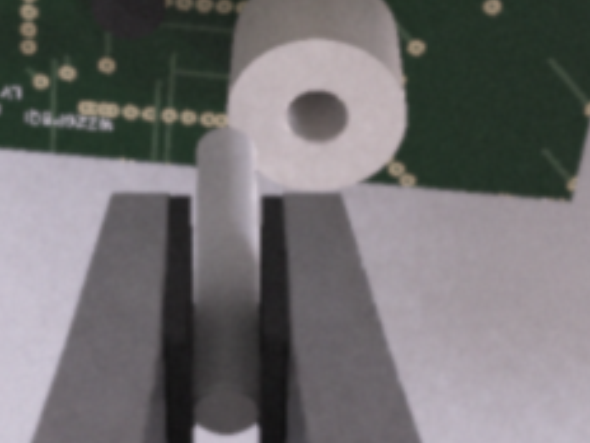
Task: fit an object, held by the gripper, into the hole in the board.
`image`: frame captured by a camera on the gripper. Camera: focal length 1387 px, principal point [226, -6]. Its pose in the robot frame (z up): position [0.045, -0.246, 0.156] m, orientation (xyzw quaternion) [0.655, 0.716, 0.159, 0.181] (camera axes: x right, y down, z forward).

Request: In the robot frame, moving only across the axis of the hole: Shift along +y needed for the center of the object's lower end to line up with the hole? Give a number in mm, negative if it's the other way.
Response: 8.3
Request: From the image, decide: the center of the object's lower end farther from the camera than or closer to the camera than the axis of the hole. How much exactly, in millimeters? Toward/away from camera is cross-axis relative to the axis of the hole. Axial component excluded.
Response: farther, 2.2 mm
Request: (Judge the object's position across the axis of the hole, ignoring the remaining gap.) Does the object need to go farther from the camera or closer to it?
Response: Closer to the camera, by 2.2 mm.
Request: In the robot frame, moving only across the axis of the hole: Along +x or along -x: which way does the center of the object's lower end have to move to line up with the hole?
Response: -x
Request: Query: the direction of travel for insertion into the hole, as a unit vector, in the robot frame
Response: [0.00, 0.00, -1.00]
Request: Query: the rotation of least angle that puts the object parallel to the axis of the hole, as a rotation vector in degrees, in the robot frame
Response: [3, -3, 0]
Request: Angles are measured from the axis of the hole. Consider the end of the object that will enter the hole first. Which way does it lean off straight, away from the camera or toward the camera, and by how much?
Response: Toward the camera, 3°
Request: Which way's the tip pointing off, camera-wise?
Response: Toward the camera.
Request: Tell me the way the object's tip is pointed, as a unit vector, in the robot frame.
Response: [-0.06, -0.05, -1.00]
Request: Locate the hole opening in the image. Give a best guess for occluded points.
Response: [316, 117]
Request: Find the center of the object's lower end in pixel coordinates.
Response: [226, 148]
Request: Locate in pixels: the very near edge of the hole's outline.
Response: [317, 91]
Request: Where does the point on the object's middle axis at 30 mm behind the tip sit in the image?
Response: [226, 391]
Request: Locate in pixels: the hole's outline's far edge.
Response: [314, 143]
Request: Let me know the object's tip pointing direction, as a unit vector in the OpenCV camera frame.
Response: [0.00, -0.52, 0.86]
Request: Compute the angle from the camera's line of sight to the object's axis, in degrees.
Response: 37°
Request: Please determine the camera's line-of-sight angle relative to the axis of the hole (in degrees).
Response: 33°
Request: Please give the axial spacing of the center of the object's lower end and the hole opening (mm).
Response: 2.6 mm
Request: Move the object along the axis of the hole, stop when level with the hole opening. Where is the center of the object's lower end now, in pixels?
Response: [227, 133]
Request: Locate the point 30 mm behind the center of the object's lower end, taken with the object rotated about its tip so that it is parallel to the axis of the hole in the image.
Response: [206, 373]
